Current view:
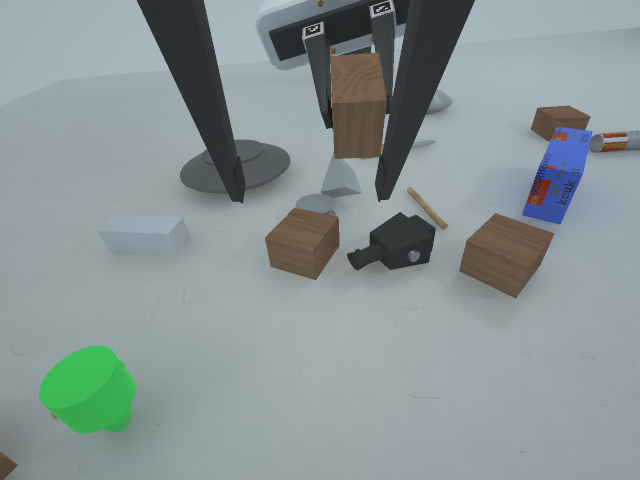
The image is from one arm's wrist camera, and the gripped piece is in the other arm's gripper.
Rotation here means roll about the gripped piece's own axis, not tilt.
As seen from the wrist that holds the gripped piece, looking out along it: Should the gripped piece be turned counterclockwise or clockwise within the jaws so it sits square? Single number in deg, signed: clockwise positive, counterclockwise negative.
13
